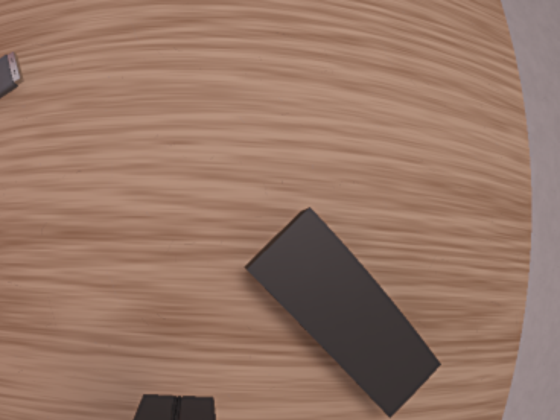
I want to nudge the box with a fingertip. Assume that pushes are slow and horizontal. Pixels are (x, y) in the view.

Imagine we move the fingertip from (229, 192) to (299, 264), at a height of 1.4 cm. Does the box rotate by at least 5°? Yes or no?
No
